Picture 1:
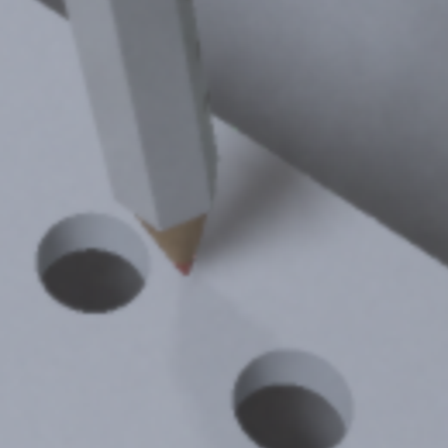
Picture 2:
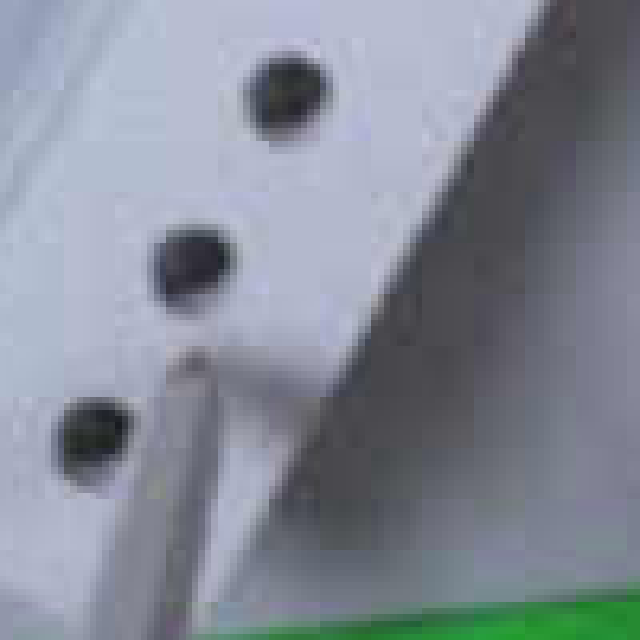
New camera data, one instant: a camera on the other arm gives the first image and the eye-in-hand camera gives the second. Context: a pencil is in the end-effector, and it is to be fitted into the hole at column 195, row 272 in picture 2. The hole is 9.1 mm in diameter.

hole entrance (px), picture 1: (92, 262)
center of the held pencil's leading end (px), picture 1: (185, 271)
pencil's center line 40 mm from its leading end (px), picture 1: (138, 45)
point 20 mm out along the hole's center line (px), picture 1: (92, 128)
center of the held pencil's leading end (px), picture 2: (198, 349)
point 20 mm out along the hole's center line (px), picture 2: (208, 360)
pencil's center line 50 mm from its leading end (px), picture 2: (148, 563)
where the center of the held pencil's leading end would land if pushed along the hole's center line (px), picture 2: (198, 348)
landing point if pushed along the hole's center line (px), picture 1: (185, 272)

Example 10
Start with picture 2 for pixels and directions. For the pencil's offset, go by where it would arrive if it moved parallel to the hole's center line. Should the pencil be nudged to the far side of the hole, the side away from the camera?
No

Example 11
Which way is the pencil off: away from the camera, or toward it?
away

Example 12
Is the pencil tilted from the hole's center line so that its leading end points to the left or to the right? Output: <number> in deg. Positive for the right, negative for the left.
7

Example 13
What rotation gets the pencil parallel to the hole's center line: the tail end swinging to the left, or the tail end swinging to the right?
right

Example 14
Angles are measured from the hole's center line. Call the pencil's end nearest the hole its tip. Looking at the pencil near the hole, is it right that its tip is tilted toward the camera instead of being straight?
No

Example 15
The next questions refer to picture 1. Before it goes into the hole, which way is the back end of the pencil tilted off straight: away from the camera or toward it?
The back end is tilted 7° toward the camera.

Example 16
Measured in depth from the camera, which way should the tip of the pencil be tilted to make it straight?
Toward the camera
